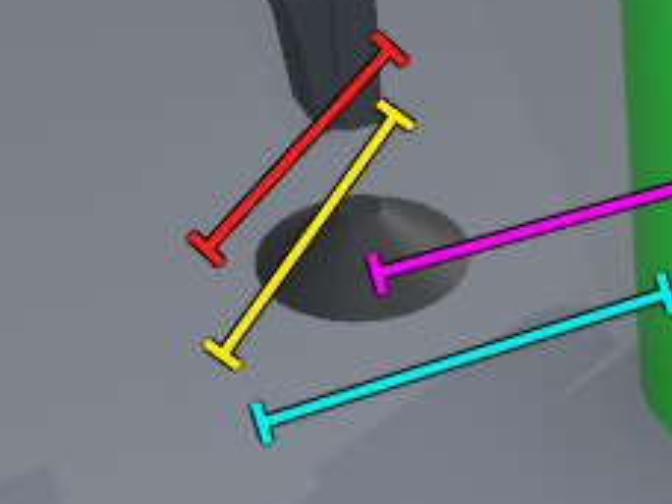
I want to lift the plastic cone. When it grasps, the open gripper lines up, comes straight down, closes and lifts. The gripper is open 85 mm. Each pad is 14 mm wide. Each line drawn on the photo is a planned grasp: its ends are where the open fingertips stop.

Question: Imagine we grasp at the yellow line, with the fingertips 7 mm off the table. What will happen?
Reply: It slips out of the fingers as they lift.
